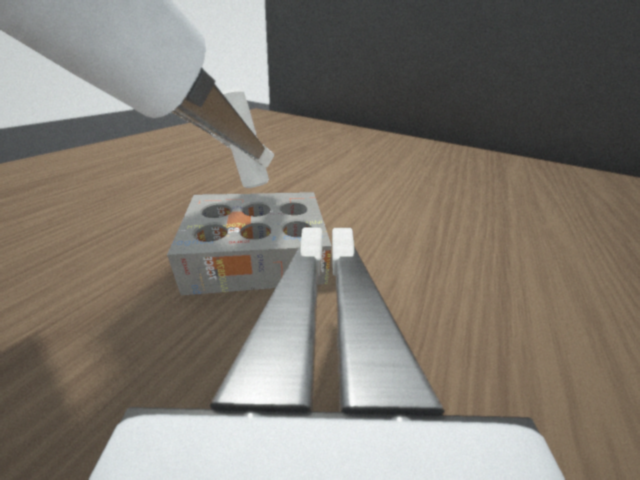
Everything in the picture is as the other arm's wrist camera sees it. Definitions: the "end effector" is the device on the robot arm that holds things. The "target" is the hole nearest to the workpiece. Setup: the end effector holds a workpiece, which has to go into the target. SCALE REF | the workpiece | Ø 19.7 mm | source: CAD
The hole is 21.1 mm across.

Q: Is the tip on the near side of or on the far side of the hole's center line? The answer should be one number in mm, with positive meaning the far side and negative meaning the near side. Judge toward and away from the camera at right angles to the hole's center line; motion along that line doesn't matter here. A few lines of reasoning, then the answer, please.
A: Tip at (256, 185), hole at (256, 208)
Gap along the axis ≈ 14.8 mm
Pushed straight in, it lands at (258, 202)
Its miss has a component of 6.1 px to the far side
Scale that way ≈ 0.63 px/mm
Offset = 6.1 / 0.63 = 9.7 mm
=> 9.7

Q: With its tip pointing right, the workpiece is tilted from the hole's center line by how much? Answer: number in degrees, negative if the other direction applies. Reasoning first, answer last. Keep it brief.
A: Tip at (256, 185)
50 mm back along its center line: (235, 113)
If it were straight, that would be at (250, 113)
The difference has a component of 16.1 px left
At about 1.56 px/mm, that's 16.1 / 1.56 = 10.3 mm
Its back end leans asin(10.3 / 50) = 12° that way, so its tip points right
=> 12

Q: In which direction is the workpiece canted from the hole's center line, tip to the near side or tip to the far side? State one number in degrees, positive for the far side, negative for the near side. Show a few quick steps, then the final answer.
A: If it were straight, the workpiece would be seen about 66° from end-on
It's seen about 83° from end-on
Its back end leans 83 - 66 = 17° to the far side, so its tip points to the near side
=> -17
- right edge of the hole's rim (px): (270, 208)
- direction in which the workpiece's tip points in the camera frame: [0.21, 0.91, 0.36]
